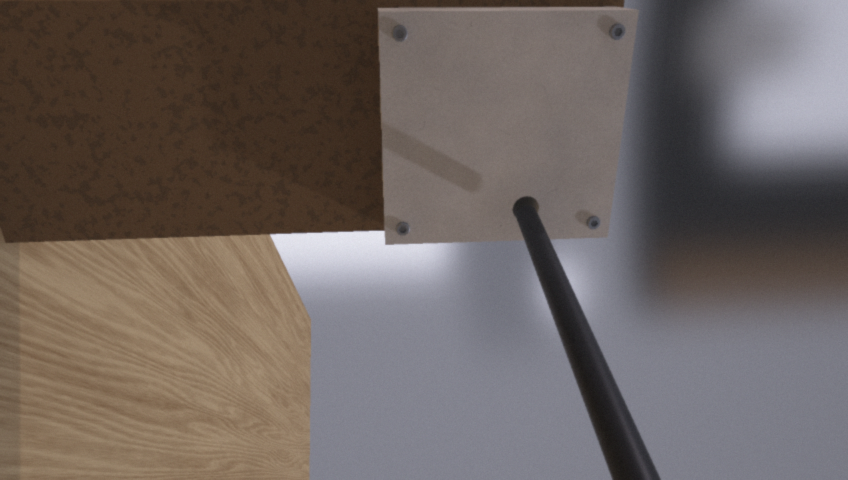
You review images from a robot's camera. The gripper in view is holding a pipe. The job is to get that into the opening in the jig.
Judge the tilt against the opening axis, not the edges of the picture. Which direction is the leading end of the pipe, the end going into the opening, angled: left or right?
right

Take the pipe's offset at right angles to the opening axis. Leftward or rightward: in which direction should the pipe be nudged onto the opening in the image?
Rightward

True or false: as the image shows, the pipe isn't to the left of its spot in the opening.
False
